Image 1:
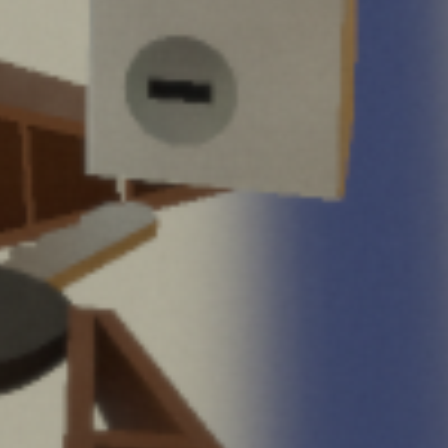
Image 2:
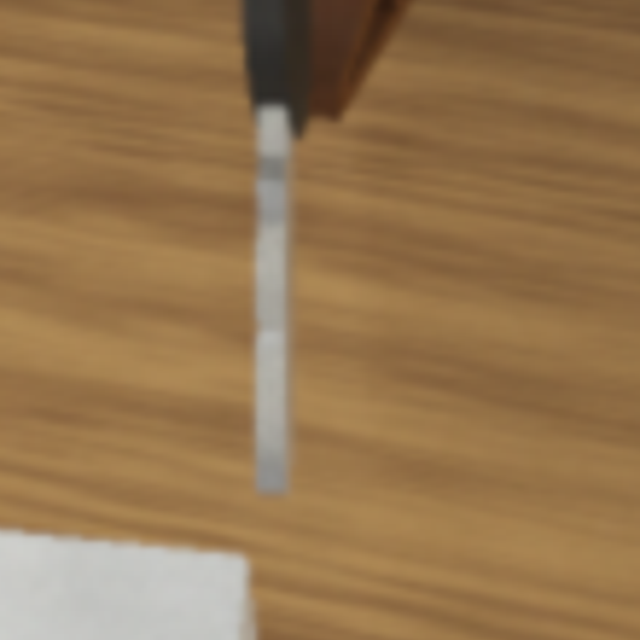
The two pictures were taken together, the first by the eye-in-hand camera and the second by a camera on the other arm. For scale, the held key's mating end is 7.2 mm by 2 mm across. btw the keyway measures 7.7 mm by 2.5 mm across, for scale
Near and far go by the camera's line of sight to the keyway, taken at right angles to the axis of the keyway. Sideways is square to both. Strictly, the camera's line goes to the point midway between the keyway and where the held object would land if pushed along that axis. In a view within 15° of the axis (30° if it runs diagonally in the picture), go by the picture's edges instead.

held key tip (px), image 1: (141, 212)
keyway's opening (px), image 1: (180, 91)
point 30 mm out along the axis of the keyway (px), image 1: (134, 181)
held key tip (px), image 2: (273, 495)
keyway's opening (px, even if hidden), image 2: (94, 605)
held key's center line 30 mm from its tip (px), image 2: (276, 96)
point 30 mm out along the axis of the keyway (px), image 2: (154, 252)
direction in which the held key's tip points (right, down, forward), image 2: [-0.05, 0.94, -0.34]
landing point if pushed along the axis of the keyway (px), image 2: (260, 605)
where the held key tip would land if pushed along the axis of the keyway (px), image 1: (153, 186)

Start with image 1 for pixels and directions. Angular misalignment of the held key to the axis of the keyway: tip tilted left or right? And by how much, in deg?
right, 18°

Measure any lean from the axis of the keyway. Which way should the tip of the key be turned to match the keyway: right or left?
Left

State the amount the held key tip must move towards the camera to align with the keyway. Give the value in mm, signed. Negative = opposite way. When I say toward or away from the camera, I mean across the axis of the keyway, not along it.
12.0

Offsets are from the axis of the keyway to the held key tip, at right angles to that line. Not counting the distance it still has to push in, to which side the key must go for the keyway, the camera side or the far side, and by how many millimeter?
To the camera side, 12.0 mm.

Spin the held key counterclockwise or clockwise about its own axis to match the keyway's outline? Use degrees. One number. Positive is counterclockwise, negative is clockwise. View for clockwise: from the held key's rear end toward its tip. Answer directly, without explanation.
3
